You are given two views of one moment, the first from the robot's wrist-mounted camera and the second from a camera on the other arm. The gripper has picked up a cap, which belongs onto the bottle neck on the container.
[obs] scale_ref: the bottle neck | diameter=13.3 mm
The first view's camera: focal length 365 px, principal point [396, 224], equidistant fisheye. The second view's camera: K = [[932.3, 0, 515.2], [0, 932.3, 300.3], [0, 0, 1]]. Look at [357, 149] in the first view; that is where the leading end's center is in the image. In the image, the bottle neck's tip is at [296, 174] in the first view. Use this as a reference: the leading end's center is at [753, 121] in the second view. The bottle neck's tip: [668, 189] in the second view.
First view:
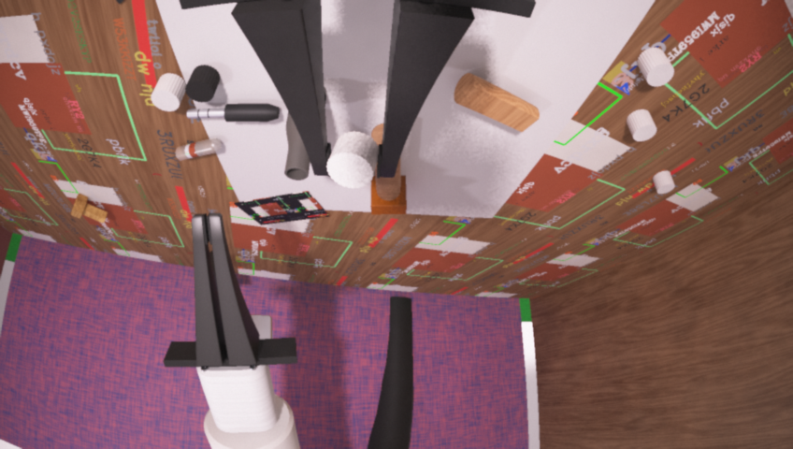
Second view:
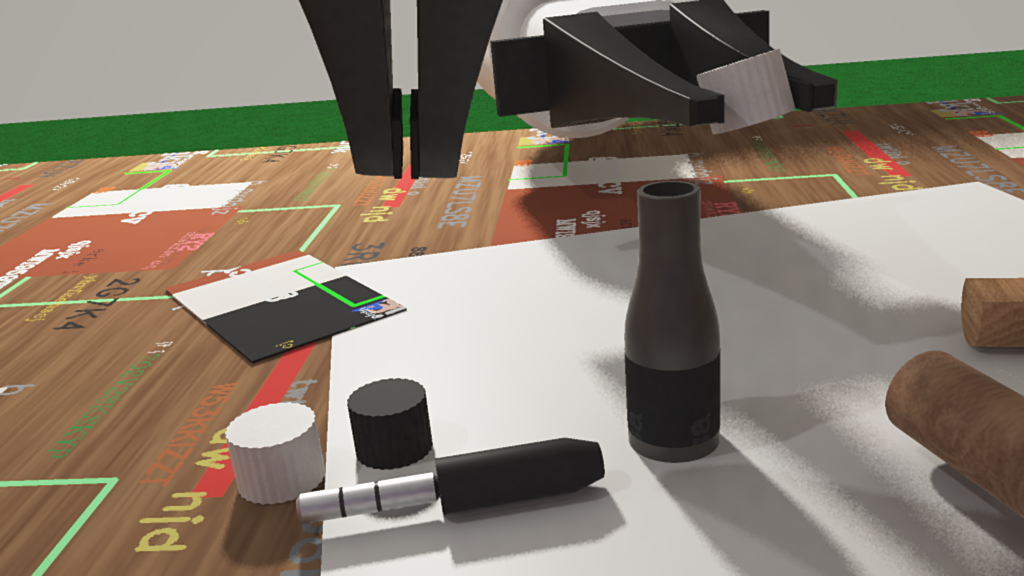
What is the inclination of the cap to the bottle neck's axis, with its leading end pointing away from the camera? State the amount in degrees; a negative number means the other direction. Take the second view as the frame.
-9
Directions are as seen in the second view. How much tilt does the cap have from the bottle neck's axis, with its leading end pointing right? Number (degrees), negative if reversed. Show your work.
Leading end at [753, 121]
10 mm back along its center line: [742, 81]
If it were straight, that would be at [754, 80]
The difference has a component of 11.2 px left
At about 4.26 px/mm, that's 11.2 / 4.26 = 2.6 mm
Its rear end leans asin(2.6 / 10) = 15° that way, so its leading end points right
=> 15
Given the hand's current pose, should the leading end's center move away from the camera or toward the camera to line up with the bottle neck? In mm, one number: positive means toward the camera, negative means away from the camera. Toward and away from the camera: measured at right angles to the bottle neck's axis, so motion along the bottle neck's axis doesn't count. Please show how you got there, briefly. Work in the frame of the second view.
The second view: leading end at [753, 121], bottle neck at [668, 189]
The first view: leading end at [357, 149], bottle neck at [296, 174]
Let g be the gap along the axis, d the offset away from the second view's camera, and s the offset to the right in the second view
s ≈ 19.0 mm
In the second view it looks 15.6 mm out along the axis: 0.96 g + 0.28 d - 0.01 s = 15.6
In the first view it looks -14.9 mm out along the axis: 0.85 g - 0.52 d + 0.09 s = -14.9
Solving: g = 4.8 mm, d = 39.8 mm
=> 39.8
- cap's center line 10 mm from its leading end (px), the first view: [352, 163]
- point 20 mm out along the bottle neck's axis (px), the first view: [291, 207]
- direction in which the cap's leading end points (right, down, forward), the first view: [0.15, -0.76, 0.64]
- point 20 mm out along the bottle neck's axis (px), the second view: [666, 94]
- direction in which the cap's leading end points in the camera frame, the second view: [0.31, 0.94, 0.17]
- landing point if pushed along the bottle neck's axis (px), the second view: [753, 140]
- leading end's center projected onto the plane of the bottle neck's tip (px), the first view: [357, 141]
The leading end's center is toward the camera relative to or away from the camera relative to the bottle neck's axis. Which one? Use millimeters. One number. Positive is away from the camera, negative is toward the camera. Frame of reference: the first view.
-33.8
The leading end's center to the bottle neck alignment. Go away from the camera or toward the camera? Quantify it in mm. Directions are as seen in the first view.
away, 33.8 mm
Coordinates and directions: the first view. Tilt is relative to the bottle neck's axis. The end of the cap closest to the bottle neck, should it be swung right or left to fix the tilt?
It should be swung left.
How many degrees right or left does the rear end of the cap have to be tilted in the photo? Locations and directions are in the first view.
12° right.
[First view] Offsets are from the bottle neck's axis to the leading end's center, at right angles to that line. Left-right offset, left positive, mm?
-28.6 mm
